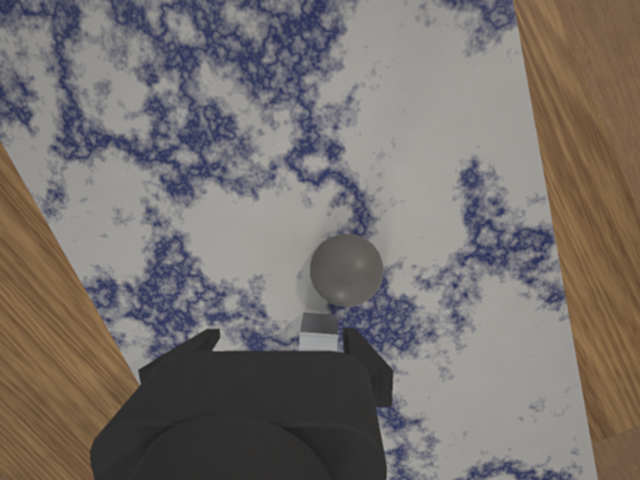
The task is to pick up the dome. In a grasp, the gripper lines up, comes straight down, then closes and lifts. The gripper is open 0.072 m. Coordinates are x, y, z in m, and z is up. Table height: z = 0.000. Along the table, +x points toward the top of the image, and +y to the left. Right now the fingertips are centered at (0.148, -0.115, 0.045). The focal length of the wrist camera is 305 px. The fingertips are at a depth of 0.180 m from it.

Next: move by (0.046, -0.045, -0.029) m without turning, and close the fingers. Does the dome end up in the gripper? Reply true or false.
false
